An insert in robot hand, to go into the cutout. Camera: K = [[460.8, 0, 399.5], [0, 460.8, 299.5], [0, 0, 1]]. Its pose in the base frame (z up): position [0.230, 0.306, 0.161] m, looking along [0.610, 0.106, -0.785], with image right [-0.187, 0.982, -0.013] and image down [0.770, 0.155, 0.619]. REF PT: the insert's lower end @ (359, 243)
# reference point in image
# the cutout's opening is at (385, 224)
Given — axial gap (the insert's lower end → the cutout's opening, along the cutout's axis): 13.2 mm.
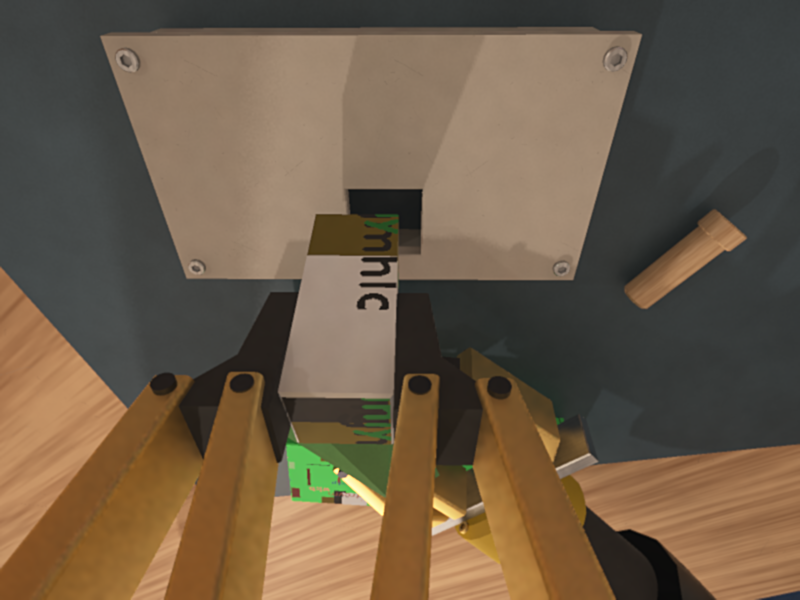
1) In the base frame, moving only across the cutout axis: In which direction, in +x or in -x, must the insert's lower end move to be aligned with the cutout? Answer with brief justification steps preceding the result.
Move right ≈ 7.2 mm, along [-0.05, 1.00, 0.00]
Move away from the camera ≈ -0.5 mm, along [1.00, 0.05, 0.00]
x: 7.2 × -0.05 + -0.5 × 1.0 = -0.9 mm
Final answer: -x

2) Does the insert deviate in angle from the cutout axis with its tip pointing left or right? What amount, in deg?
Left, 1°

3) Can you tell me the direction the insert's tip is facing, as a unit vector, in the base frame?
[-0.18, -0.03, -0.98]

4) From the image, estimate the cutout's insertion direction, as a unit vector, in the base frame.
[0.00, 0.00, -1.00]

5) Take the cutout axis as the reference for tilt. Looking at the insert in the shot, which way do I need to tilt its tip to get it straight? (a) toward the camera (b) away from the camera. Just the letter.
b

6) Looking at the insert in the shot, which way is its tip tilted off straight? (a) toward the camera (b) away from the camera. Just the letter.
a

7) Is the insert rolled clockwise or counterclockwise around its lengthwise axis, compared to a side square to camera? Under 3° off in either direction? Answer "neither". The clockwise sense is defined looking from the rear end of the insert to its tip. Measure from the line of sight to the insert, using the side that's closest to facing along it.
Counterclockwise

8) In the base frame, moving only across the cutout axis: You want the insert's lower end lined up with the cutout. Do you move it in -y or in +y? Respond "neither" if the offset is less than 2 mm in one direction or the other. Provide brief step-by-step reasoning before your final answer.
Move right ≈ 7.2 mm, along [-0.05, 1.00, 0.00]
Move away from the camera ≈ -0.5 mm, along [1.00, 0.05, 0.00]
y: 7.2 × 1.0 + -0.5 × 0.05 = 7.2 mm
Final answer: +y

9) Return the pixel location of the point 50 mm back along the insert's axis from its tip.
(344, 387)

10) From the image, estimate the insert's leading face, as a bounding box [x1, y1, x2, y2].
[319, 214, 396, 269]

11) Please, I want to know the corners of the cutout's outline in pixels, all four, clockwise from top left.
(345, 189), (423, 189), (421, 255), (351, 255)

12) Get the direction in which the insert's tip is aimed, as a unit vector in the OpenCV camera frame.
[0.01, -0.75, 0.66]

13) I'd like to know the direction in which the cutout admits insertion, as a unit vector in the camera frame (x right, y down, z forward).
[0.01, -0.62, 0.79]

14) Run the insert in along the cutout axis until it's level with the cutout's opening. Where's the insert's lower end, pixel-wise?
(363, 222)

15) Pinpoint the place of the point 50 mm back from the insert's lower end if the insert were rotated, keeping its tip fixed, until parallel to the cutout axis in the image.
(341, 362)

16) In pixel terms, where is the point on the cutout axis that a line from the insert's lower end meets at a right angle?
(383, 245)
